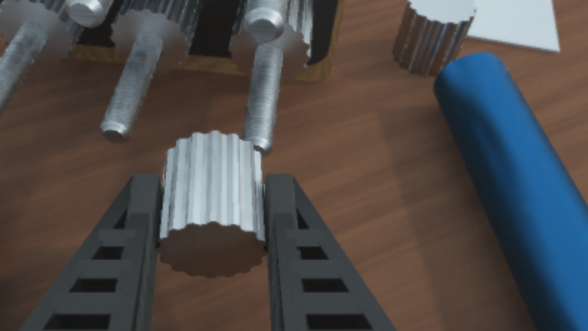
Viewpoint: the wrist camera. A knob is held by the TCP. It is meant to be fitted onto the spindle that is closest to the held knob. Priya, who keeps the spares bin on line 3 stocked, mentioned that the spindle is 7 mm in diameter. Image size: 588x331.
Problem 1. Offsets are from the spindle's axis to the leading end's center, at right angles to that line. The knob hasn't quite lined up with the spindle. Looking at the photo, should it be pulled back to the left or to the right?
It should be pulled back to the right.
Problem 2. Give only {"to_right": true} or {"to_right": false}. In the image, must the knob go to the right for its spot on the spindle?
{"to_right": true}
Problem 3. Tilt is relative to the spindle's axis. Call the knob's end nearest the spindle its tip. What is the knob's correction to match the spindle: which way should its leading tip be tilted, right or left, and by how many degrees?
Right, 8 degrees
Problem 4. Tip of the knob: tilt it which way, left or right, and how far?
8° to the right
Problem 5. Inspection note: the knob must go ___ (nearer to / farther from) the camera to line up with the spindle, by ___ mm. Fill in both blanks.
Nearer to, 2 mm
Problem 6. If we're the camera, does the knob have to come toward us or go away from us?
toward us
